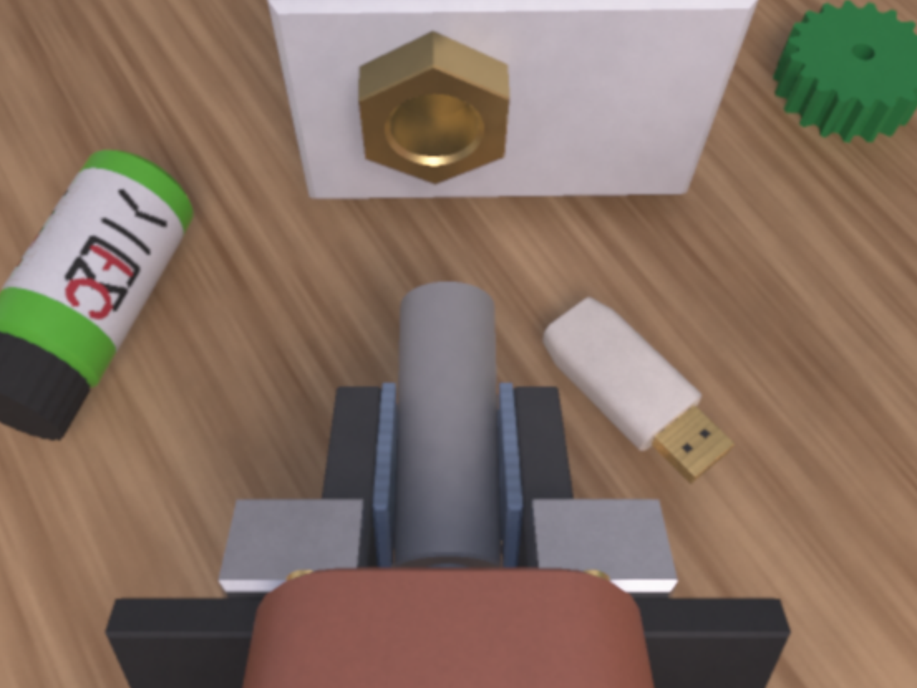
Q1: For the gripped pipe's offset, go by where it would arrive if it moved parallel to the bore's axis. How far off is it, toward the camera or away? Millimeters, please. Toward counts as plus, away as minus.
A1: -1 mm
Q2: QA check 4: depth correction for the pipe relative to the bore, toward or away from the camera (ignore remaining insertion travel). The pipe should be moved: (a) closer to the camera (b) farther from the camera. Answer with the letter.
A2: a
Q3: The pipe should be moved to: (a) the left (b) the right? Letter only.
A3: a
